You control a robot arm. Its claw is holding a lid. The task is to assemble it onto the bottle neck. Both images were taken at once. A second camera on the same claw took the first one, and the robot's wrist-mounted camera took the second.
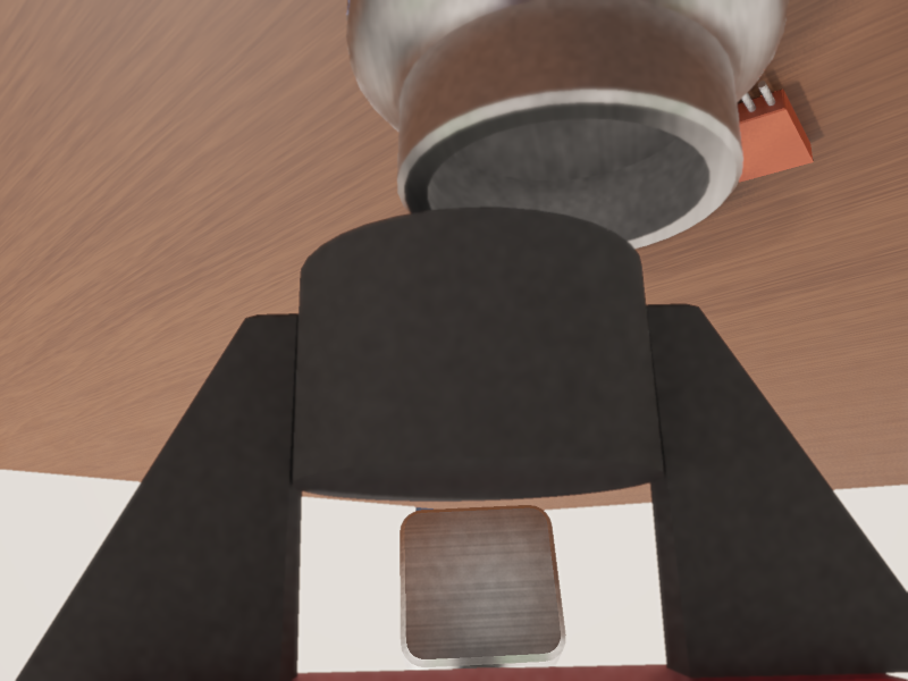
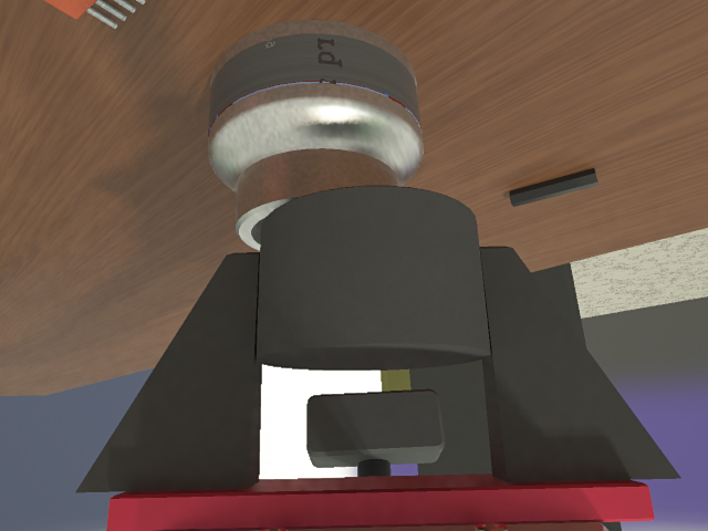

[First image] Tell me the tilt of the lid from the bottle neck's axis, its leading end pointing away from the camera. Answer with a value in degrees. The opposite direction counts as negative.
0
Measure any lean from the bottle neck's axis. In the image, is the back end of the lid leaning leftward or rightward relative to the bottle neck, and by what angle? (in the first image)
Rightward, 2°
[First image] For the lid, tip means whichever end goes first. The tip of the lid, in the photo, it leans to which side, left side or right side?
left
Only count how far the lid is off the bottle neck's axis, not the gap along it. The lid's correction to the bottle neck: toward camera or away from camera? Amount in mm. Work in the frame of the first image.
Toward camera, 13.7 mm.
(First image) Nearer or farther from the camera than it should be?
farther
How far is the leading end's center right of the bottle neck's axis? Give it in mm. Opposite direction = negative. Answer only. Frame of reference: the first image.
-12.9
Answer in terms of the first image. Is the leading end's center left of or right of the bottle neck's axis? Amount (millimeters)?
Left, 12.9 mm
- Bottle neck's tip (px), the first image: [565, 196]
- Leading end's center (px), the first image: [470, 282]
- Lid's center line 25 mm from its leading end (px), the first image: [475, 458]
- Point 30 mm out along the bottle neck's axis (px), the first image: [575, 431]
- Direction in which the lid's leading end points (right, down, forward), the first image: [-0.02, -0.95, 0.30]
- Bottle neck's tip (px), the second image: [320, 234]
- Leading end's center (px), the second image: [368, 232]
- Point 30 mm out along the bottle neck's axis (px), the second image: [324, 351]
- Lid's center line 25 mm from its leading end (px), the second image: [372, 343]
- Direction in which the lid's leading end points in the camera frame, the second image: [-0.02, -0.95, 0.30]
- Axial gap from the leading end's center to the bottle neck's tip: 5.9 mm
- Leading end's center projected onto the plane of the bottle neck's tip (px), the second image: [366, 208]
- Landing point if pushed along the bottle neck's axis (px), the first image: [469, 244]
